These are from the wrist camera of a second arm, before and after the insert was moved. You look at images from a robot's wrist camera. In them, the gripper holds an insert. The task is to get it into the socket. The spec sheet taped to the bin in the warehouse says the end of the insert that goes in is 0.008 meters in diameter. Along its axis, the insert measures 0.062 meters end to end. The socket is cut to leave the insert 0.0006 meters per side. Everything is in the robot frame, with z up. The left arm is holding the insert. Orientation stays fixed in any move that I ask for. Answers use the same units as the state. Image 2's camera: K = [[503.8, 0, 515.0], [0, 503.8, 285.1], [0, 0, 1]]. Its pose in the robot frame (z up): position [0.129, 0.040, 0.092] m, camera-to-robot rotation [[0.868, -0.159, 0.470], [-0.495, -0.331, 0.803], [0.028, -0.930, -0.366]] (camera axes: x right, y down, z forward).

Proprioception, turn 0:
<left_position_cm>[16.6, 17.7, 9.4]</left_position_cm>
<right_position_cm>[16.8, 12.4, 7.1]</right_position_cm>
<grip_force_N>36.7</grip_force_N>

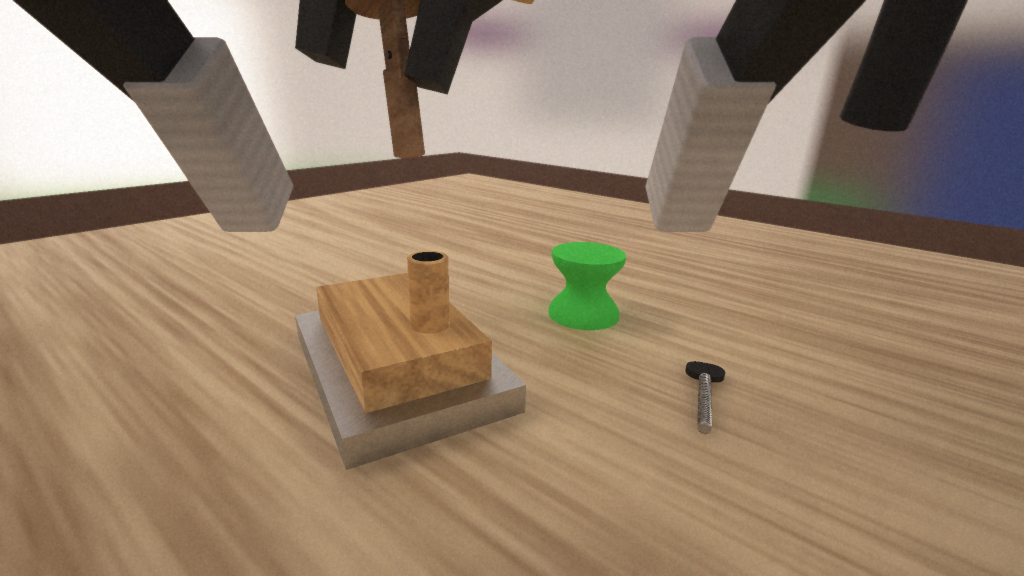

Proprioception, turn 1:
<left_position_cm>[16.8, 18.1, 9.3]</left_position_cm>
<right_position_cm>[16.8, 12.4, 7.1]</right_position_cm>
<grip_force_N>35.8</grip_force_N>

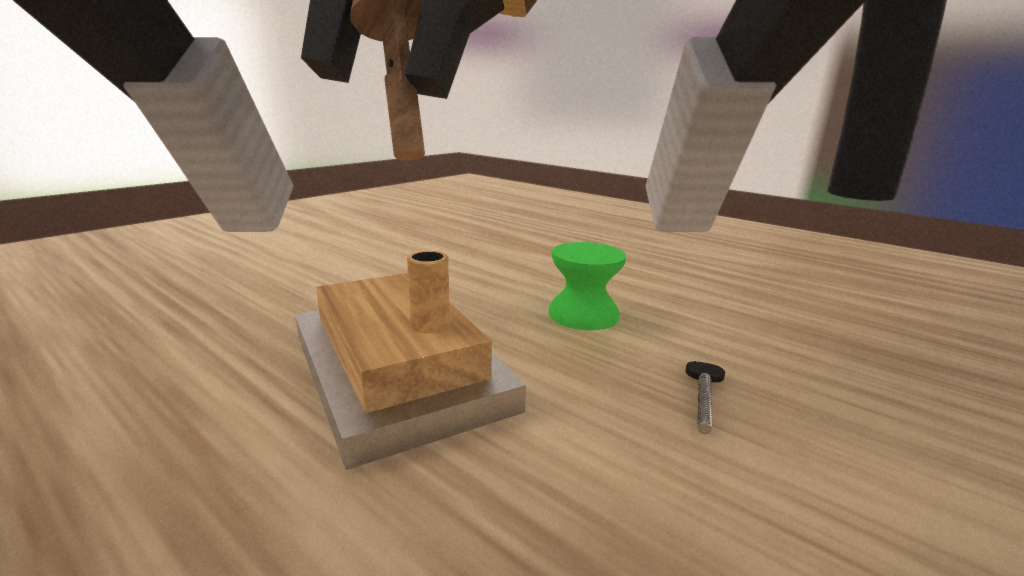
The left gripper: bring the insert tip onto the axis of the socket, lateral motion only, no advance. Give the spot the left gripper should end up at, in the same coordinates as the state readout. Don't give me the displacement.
[17.4, 18.6, 9.3]

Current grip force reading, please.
35.8 N

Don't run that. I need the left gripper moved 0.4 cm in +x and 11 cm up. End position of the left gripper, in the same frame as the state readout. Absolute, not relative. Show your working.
Now at [16.8, 18.1, 9.3]
Move by [0.4, 0.0, 11.0]
x: 16.8 + 0.4 = 17.2
y: 18.1 + 0.0 = 18.1
z: 9.3 + 11.0 = 20.3
So: [17.2, 18.1, 20.3]
